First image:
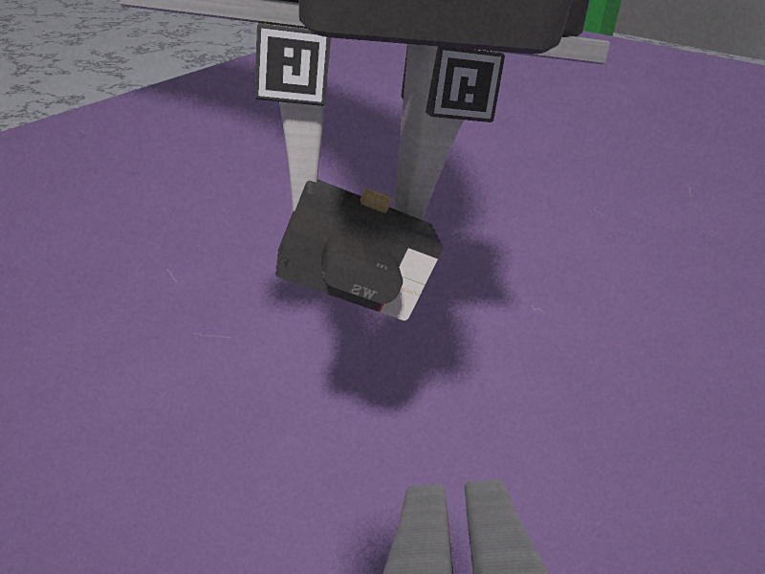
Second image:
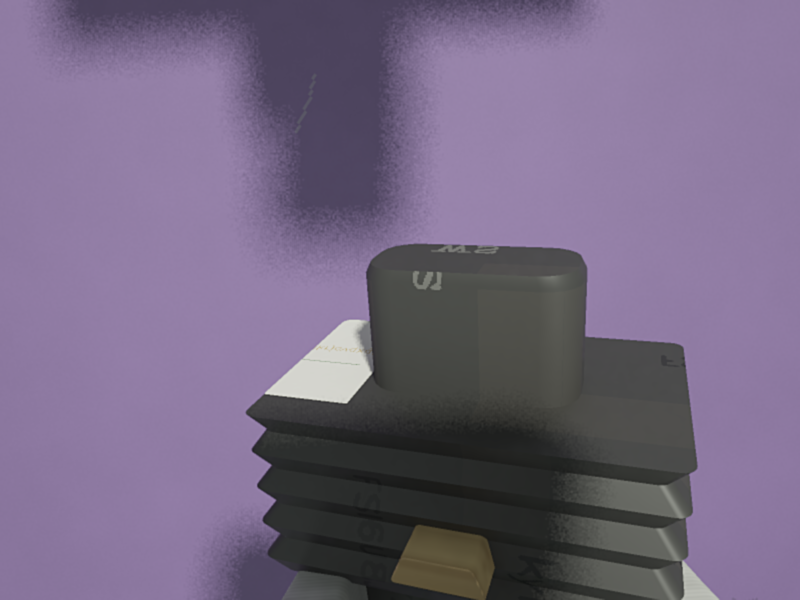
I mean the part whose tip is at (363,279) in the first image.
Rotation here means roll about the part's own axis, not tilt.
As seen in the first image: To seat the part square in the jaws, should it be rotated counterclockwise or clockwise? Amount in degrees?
Counterclockwise, 17 degrees
